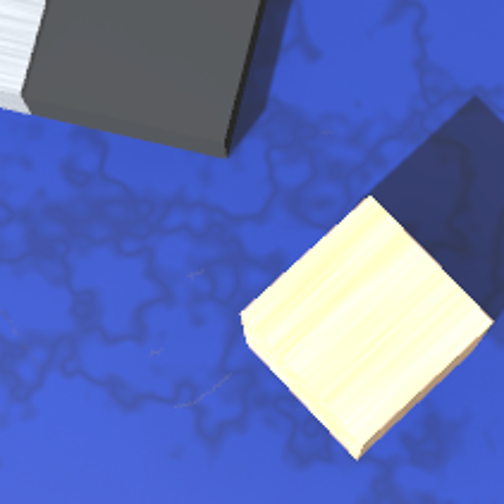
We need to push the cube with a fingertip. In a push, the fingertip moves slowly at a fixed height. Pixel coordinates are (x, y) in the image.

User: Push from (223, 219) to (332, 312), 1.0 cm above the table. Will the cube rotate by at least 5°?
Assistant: No
